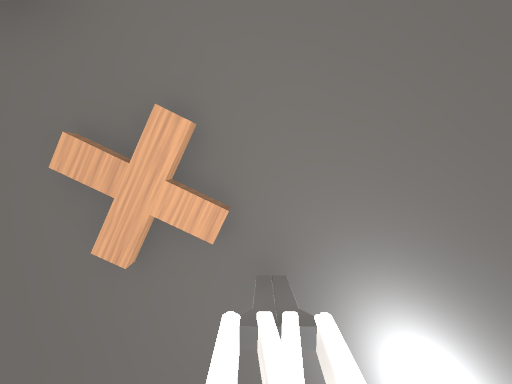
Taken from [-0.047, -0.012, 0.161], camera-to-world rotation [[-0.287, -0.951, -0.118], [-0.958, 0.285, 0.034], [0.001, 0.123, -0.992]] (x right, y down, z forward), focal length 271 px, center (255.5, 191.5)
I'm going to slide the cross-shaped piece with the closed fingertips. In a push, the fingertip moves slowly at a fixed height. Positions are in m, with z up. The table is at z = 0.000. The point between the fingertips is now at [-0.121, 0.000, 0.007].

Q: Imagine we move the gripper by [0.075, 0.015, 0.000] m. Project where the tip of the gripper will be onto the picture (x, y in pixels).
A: [209, 171]

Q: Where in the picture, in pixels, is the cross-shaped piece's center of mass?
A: [144, 188]

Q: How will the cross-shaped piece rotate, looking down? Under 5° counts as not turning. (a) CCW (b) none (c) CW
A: a
